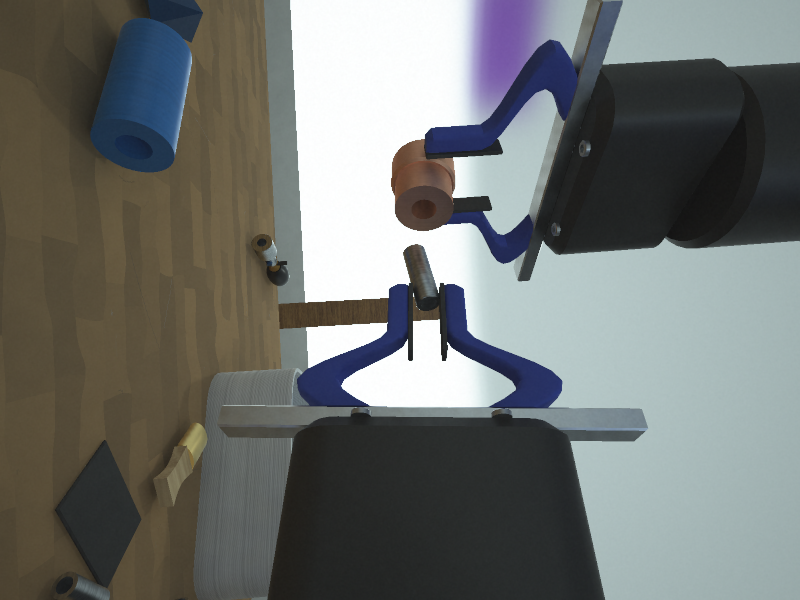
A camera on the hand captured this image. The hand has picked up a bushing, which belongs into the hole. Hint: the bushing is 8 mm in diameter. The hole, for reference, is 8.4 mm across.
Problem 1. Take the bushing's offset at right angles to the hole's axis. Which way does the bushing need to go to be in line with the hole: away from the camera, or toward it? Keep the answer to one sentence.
It needs to go toward the camera.
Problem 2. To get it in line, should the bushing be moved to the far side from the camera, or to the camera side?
To the camera side, 15 mm.
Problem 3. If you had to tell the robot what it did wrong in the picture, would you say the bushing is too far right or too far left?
I'd say it's too far left.
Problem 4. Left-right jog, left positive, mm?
-4 mm
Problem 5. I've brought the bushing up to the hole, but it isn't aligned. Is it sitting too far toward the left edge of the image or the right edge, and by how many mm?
The left edge, 4 mm
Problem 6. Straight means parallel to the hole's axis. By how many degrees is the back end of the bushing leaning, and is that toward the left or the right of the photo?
12°, toward the right.
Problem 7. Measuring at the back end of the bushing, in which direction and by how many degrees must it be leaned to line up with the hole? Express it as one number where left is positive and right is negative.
+12°
